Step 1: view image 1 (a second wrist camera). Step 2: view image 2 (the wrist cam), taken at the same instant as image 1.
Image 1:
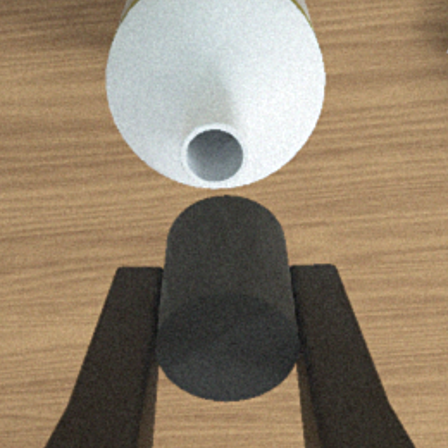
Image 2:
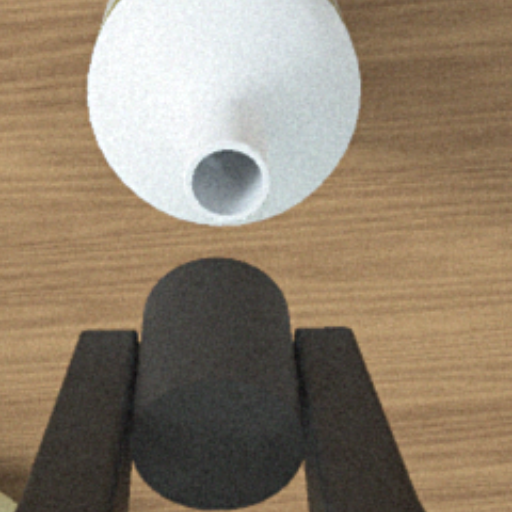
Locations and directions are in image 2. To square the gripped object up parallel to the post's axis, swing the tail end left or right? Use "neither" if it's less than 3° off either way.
neither
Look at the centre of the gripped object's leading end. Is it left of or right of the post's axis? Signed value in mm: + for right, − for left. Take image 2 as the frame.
-2
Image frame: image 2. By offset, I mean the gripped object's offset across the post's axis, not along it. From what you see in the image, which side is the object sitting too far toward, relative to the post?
The left
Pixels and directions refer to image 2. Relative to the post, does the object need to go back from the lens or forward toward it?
Forward toward the lens, 2 mm.
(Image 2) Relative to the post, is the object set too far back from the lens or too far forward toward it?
Too far back from the lens, 2 mm.
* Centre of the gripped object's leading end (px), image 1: (226,246)
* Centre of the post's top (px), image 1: (214,156)
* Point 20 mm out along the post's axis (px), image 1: (213,210)
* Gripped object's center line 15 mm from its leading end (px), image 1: (226,308)
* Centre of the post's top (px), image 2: (227,183)
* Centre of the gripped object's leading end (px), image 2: (216,319)
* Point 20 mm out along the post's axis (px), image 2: (229,250)
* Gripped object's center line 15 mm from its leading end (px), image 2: (217,396)
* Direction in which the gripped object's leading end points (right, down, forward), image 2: [-0.01, -0.61, 0.79]
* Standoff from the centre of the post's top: 34 mm
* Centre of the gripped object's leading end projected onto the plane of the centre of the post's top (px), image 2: (214,194)
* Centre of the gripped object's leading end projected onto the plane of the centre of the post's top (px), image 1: (224,147)
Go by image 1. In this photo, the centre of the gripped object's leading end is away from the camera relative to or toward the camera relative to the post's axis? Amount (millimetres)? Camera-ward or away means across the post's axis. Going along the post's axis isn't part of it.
2 mm toward
